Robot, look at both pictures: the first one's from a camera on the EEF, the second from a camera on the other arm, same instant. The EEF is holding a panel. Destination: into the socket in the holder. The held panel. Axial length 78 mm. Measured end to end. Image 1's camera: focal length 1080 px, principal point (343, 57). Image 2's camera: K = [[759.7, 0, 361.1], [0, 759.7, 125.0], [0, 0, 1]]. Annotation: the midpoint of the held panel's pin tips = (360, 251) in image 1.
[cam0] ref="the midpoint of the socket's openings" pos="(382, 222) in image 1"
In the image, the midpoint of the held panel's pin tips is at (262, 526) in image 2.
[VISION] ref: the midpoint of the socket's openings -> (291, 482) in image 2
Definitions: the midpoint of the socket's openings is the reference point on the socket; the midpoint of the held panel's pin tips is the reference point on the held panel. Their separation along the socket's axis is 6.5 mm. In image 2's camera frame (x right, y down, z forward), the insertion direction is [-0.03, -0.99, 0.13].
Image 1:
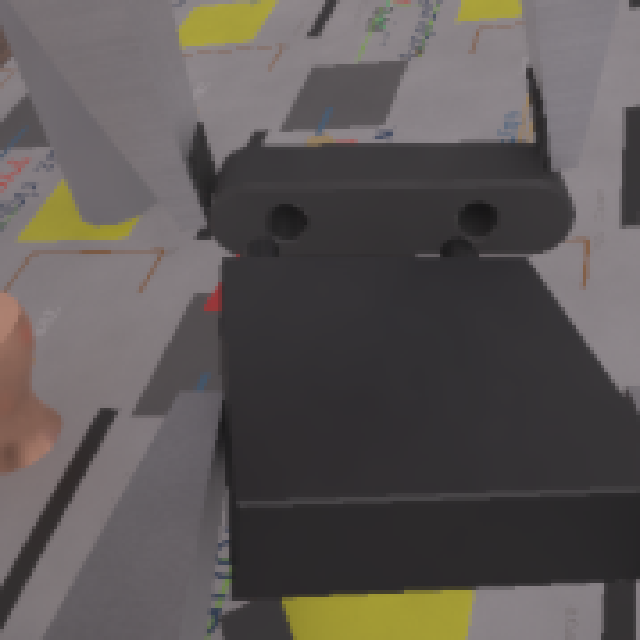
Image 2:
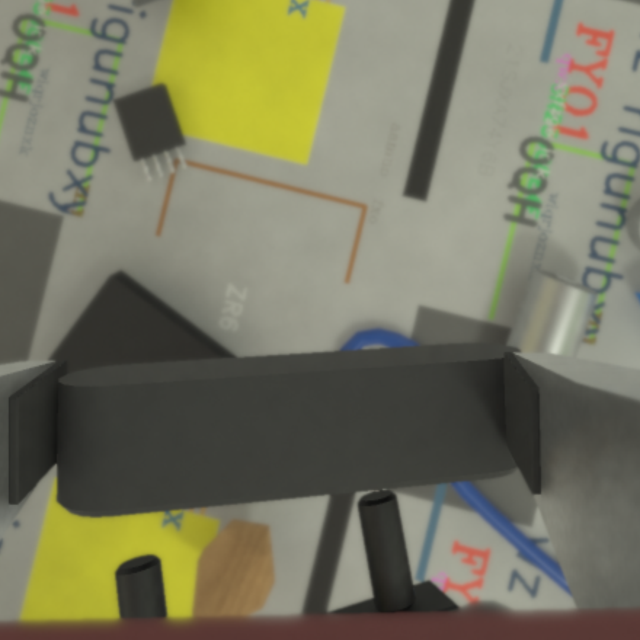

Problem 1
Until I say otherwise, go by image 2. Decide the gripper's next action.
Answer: Swing the panel's rear end 8 degrees to the left and 6 degrees away from the viewer, pivoting on its tip. Roll it 5 degrees anticlockwise, as seen from its rear end. Shift the panel 4 mm to the right and 2 mm toward the viewer. Then push it straight in.
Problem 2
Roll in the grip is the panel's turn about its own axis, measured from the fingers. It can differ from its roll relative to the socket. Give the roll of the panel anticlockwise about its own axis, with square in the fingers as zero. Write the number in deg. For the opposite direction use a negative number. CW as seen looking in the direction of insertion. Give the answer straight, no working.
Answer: -4
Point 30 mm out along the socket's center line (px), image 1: (388, 317)
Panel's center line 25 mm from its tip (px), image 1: (383, 318)
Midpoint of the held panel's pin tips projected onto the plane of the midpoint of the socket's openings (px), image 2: (261, 480)
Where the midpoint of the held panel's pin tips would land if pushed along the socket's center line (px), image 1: (359, 233)
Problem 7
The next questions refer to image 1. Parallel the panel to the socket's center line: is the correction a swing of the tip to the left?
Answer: No
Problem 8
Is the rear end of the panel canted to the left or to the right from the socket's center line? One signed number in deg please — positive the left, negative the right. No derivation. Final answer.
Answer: -8
